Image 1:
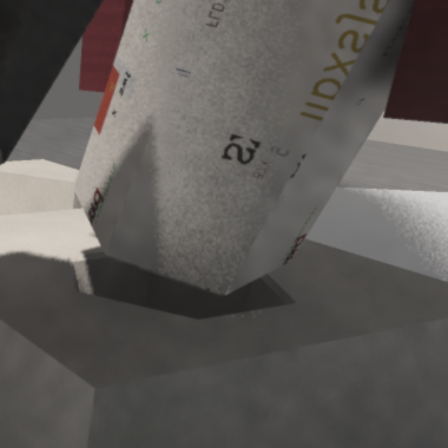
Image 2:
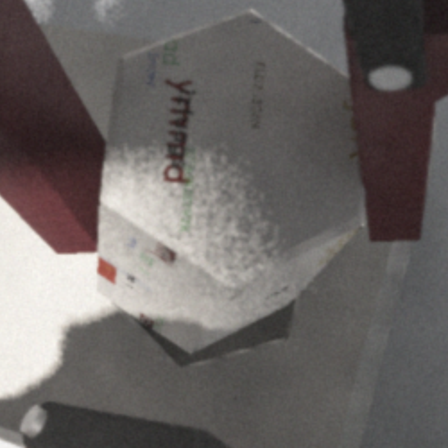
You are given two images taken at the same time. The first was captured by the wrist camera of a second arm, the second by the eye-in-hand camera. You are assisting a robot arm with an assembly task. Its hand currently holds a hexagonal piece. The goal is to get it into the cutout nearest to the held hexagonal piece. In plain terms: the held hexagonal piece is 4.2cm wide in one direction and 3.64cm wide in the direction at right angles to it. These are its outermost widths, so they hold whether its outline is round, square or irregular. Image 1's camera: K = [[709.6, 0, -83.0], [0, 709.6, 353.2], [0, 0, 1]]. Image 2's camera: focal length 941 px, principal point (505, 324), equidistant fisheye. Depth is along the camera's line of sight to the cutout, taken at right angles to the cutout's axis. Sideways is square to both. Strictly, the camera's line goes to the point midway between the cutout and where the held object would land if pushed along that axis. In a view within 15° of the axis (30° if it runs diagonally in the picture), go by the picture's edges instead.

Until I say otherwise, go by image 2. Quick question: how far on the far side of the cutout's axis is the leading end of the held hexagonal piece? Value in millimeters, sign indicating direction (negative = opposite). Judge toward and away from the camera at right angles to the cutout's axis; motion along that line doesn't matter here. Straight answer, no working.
0.8
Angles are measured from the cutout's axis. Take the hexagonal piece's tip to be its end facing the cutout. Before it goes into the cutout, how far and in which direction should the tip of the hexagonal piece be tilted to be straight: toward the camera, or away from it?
16° toward the camera
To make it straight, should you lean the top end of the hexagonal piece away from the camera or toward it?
away
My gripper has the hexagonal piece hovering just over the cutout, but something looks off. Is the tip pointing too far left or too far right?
Too far left.
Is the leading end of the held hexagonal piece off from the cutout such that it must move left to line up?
no
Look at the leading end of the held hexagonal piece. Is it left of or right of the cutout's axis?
left
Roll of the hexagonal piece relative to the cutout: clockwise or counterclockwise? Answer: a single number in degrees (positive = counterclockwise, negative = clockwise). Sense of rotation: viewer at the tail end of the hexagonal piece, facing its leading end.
15
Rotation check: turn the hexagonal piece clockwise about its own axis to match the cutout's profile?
yes
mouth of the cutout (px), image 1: (172, 277)
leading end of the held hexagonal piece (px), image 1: (176, 228)
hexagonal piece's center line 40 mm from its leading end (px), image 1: (276, 10)
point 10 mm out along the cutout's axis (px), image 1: (181, 227)
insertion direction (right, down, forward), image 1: [-0.01, 0.91, 0.42]
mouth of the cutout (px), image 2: (211, 265)
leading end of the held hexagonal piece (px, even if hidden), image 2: (195, 245)
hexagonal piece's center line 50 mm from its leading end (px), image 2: (236, 146)
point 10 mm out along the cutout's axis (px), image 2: (200, 245)
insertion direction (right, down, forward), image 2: [-0.08, 0.32, 0.94]
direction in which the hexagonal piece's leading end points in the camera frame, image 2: [-0.42, 0.20, 0.89]
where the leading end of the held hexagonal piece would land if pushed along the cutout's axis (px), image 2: (206, 263)
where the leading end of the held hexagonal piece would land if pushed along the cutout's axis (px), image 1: (168, 275)
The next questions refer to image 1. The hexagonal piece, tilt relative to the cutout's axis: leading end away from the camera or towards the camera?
away
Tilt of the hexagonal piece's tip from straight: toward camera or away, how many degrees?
Away, 17°
